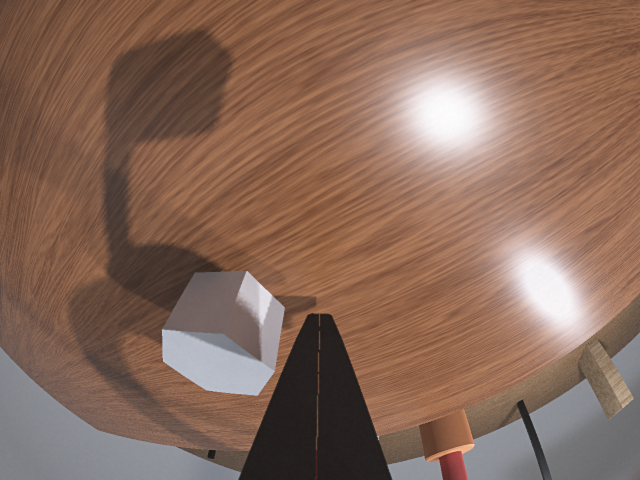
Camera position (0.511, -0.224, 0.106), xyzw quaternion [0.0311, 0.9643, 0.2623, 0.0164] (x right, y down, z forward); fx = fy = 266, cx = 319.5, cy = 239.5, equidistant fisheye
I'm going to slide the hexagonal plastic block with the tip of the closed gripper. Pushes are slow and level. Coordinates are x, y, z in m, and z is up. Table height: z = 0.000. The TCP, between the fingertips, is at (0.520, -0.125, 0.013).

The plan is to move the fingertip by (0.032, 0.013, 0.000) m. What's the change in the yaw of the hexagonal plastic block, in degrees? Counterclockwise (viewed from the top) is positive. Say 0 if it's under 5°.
-21

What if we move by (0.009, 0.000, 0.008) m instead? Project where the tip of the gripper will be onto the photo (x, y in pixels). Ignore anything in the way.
(301, 329)

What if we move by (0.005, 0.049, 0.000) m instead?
(317, 368)
